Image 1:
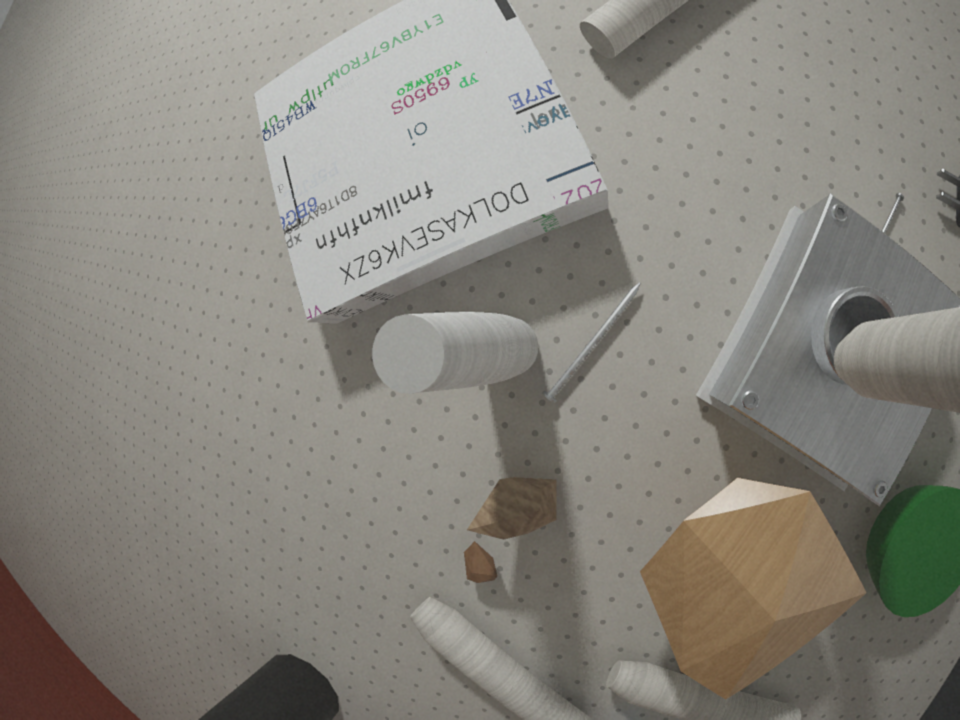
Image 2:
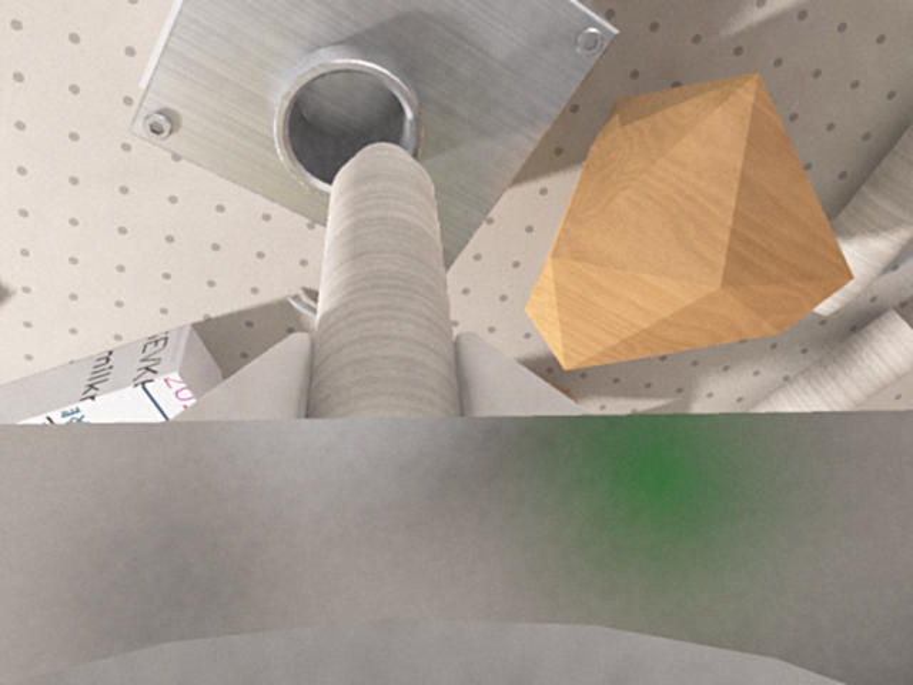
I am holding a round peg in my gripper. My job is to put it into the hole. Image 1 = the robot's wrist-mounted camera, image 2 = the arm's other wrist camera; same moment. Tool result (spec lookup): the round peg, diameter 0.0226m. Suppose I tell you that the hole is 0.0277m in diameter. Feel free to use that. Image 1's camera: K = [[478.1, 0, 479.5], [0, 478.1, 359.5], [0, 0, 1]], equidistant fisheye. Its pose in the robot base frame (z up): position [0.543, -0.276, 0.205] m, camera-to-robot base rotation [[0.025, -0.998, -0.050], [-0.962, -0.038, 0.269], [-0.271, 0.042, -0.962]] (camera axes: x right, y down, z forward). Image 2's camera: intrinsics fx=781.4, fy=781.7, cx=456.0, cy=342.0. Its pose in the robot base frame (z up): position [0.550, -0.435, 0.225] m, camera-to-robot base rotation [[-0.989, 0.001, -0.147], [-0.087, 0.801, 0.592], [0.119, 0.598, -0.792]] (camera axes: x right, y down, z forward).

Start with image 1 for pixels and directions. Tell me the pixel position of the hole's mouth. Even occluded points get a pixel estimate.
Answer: [865, 336]
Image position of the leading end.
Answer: [852, 360]
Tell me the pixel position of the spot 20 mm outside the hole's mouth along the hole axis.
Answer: [896, 336]
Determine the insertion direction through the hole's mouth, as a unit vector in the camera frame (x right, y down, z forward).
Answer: [0.27, -0.04, 0.96]
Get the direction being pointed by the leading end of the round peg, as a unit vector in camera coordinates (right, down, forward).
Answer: [0.27, 0.00, 0.96]
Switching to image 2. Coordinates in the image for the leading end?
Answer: [383, 173]
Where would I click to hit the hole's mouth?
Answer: [349, 135]
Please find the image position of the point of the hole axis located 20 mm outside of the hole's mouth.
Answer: [350, 173]
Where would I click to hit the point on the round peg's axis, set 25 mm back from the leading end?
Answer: [383, 225]
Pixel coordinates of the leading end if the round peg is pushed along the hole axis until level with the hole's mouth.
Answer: [382, 166]
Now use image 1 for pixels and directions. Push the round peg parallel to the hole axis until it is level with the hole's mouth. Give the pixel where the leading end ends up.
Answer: [847, 359]
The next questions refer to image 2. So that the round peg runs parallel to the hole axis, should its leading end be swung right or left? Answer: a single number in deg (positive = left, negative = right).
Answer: 2
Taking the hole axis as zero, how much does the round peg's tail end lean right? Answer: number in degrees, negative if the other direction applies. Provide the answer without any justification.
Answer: -2
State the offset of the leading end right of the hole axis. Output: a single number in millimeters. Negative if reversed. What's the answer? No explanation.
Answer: 7.1
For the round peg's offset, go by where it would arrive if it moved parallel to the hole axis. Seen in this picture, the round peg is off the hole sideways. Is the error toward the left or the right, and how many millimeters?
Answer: Toward the right, 7.1 mm
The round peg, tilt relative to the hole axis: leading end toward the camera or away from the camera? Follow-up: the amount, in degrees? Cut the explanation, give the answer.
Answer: 0 deg
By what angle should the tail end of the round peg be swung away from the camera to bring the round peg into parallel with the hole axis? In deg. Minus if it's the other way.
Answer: 0
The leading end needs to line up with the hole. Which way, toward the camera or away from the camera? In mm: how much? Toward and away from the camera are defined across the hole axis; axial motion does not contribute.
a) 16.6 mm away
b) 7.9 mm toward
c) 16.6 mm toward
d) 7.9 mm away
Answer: b
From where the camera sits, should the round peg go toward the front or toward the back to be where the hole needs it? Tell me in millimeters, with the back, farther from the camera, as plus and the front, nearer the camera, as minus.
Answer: -7.9 mm
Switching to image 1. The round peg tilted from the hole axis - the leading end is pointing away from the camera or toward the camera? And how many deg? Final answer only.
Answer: 0 deg
